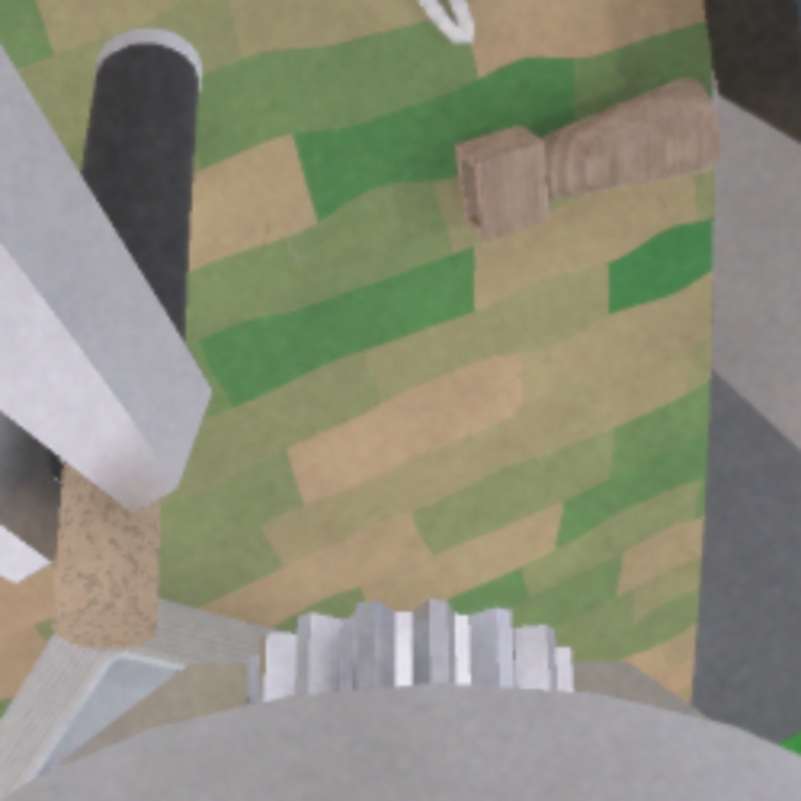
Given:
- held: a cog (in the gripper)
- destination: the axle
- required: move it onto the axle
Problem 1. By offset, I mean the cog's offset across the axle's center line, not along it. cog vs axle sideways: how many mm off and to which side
31 mm, right

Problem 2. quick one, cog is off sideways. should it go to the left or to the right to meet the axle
to the left

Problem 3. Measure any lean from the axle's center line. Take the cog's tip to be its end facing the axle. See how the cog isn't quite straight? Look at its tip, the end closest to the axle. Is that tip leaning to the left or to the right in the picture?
Right
